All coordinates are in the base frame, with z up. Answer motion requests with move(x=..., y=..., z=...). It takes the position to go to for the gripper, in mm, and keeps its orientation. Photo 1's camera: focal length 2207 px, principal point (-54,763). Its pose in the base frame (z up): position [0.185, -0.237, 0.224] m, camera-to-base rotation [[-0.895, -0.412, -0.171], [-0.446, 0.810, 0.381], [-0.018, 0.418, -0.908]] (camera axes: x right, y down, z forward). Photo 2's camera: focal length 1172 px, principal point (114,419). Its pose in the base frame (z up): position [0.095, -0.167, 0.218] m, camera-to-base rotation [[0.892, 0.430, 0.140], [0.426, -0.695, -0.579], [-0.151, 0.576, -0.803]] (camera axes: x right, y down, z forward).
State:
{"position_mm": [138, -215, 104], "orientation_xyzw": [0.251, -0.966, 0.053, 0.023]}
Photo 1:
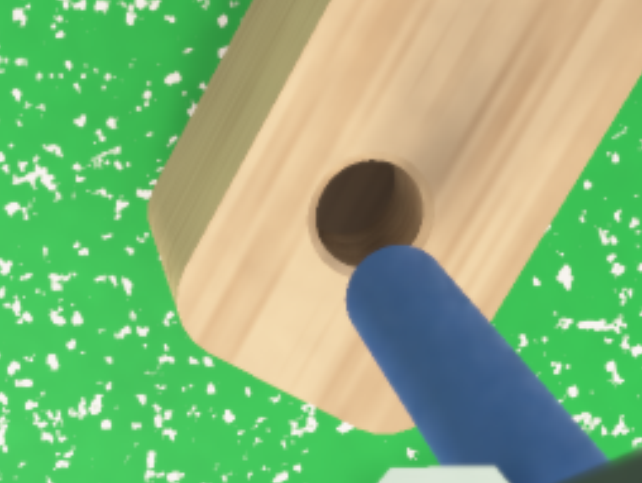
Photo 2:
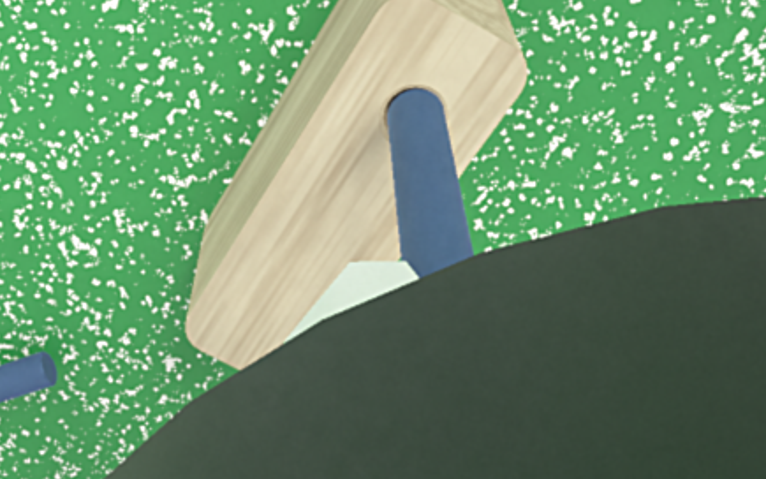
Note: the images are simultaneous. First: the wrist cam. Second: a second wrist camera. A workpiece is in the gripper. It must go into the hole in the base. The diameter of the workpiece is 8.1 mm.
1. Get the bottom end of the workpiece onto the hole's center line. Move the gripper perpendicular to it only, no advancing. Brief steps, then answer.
Now at [138, -215, 104]
Move by [3, -3, 0]
x: 138 + 3 = 141
y: -215 - 3 = -218
z: 104 + 0 = 104
Final answer: move(x=141, y=-218, z=104)
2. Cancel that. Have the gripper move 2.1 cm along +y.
move(x=138, y=-194, z=104)
